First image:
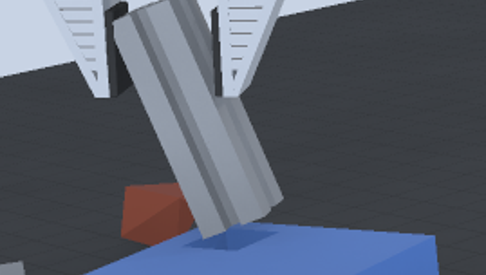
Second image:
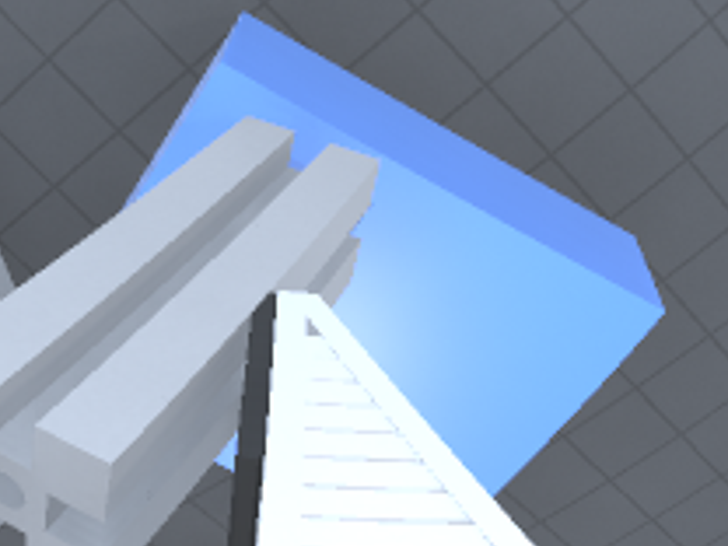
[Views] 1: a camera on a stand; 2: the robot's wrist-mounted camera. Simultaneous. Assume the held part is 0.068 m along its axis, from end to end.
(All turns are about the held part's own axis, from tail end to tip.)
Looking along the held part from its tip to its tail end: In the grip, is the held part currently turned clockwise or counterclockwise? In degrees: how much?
Counterclockwise, 6 degrees
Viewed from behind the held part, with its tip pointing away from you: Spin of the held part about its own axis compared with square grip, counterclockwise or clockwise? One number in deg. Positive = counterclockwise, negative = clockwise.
-6
